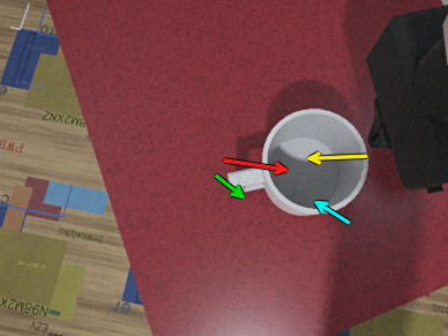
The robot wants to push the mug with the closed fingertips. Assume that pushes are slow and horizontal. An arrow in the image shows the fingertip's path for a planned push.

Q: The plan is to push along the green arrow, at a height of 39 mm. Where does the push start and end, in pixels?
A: From (216, 176) to (242, 196)

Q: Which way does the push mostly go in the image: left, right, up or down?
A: right

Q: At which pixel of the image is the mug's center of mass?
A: (300, 170)

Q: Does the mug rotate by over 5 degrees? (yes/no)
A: yes
